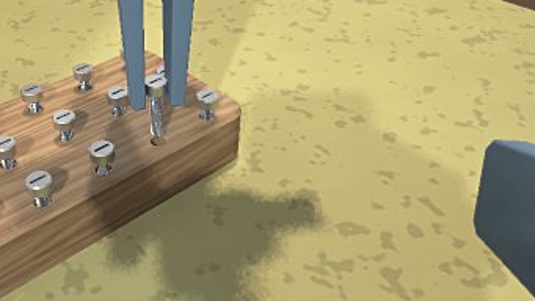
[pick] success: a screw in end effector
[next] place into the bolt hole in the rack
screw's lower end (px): (156, 133)
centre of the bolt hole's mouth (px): (158, 141)
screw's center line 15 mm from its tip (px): (156, 102)
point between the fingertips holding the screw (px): (155, 98)
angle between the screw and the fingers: 0°
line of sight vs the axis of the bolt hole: 52°
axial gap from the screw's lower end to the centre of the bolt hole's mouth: 2.0 mm
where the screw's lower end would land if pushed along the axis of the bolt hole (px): (156, 137)
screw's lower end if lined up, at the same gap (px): (157, 137)
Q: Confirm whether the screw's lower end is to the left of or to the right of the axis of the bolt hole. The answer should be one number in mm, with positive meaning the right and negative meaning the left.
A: -0.4
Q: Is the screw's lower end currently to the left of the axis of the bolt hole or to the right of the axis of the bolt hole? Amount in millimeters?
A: left, 0.4 mm
